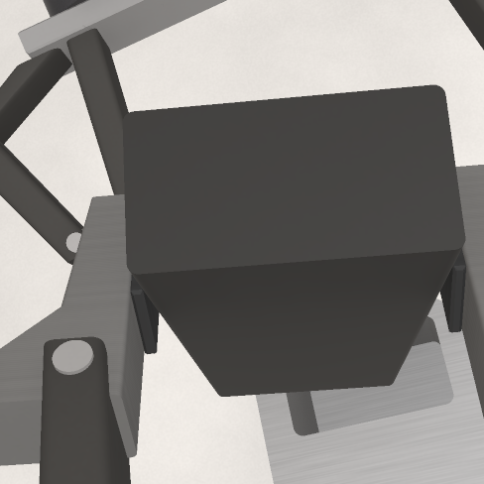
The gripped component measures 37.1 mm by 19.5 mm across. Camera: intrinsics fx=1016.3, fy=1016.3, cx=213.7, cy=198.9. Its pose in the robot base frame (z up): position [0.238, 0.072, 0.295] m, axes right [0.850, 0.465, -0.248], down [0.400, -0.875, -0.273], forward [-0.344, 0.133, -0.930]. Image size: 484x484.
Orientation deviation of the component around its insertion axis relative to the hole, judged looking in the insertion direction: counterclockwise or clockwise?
clockwise
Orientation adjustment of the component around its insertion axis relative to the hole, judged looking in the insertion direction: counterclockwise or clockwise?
counterclockwise
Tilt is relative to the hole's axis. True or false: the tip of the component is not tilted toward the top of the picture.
True
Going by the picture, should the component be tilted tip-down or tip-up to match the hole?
tip-up
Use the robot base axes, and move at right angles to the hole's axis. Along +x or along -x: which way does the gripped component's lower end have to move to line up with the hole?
+x
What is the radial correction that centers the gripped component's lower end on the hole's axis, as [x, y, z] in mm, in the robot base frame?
[9.3, 1.9, 0.0]
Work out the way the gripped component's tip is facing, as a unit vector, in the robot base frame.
[-0.12, -0.10, -0.99]
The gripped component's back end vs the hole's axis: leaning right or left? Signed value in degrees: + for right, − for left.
9
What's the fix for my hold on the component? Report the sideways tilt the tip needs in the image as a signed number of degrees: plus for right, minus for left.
9°
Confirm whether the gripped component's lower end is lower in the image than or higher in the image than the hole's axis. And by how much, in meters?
0.003 m higher
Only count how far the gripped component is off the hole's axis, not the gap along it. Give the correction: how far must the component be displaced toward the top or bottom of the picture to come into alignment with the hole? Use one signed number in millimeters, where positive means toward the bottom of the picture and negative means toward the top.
+3 mm
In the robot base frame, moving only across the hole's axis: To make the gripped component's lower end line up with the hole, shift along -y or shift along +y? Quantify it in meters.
0.002 m +y
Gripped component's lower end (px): (301, 345)
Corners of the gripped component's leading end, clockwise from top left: (212, 306), (384, 293), (394, 385), (217, 397)
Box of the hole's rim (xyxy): [276, 314, 455, 437]
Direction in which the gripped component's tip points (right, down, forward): [0.10, 0.31, 0.95]
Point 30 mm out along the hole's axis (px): (348, 360)
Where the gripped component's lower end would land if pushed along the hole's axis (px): (326, 365)
